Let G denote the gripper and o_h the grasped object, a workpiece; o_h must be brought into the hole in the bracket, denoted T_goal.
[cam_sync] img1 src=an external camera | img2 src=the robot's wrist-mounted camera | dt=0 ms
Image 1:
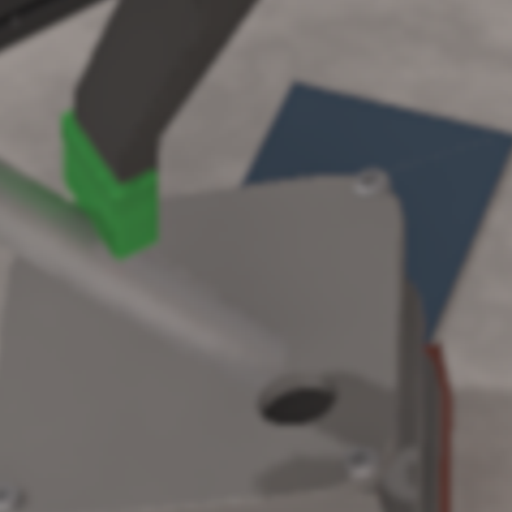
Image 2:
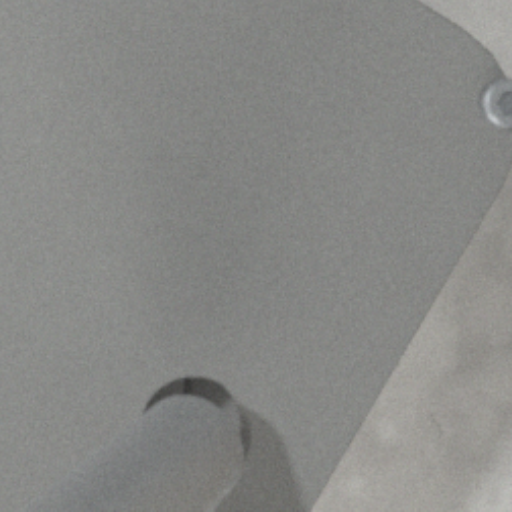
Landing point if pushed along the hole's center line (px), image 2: (165, 420)
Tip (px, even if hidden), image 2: (192, 445)
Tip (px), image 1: (262, 360)
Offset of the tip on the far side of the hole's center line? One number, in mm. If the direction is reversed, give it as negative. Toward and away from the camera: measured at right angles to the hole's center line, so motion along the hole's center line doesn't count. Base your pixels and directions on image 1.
0
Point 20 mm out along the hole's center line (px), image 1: (274, 311)
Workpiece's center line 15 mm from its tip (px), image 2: (155, 481)
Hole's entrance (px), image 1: (296, 399)
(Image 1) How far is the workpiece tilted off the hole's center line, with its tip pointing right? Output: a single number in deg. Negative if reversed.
30
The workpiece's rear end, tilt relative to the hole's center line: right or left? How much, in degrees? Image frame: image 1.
30° left
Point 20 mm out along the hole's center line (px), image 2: (256, 487)
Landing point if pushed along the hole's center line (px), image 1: (273, 404)
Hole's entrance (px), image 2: (195, 433)
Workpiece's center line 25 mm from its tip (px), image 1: (167, 302)
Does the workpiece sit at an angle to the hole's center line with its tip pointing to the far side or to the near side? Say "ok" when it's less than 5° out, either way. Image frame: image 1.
Far side
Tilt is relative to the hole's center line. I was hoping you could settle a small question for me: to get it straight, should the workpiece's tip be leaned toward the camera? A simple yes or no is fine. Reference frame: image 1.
Yes
